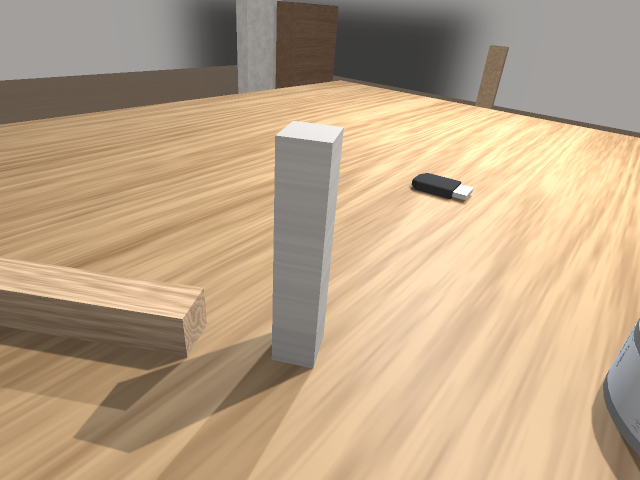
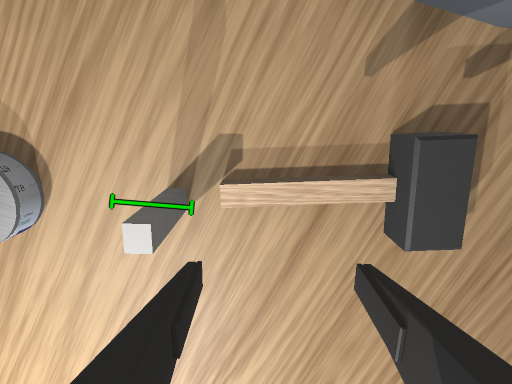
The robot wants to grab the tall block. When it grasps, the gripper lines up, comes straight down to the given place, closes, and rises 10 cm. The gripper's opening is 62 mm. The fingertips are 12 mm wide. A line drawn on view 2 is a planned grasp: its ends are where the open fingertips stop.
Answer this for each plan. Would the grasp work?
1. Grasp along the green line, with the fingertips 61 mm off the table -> Yes.
